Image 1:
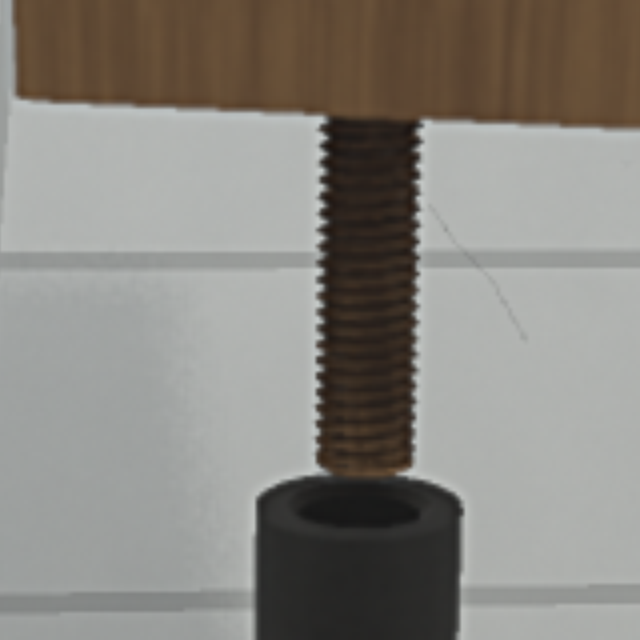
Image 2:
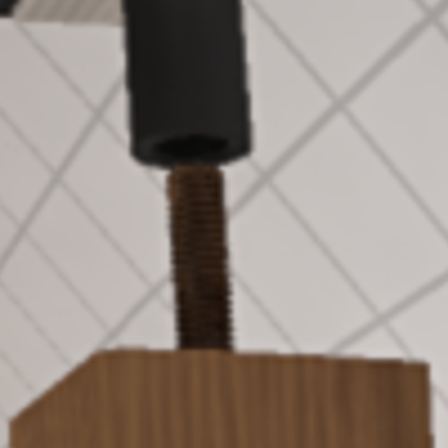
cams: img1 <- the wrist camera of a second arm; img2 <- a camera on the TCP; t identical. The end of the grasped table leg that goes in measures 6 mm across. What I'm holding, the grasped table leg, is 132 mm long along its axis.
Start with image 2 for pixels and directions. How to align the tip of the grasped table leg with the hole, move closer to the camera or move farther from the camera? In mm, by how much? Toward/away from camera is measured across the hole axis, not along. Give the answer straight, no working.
0.3 mm closer
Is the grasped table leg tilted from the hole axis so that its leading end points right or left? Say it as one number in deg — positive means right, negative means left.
0
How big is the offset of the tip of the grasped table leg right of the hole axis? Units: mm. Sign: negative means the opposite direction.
0.1
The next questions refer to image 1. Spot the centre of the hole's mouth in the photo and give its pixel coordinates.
[359, 504]
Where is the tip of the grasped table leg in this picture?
[364, 463]
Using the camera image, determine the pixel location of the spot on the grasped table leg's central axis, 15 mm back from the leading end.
[369, 212]
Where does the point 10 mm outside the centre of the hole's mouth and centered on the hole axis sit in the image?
[362, 341]
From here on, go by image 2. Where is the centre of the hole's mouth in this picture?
[192, 150]
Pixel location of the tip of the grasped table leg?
[194, 173]
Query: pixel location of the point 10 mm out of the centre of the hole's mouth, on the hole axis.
[198, 243]
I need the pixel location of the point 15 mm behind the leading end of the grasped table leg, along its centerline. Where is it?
[204, 315]
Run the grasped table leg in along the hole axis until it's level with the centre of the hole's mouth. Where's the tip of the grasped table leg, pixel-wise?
[193, 151]
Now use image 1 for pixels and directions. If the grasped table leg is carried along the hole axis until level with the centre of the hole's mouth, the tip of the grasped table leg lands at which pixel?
[364, 503]
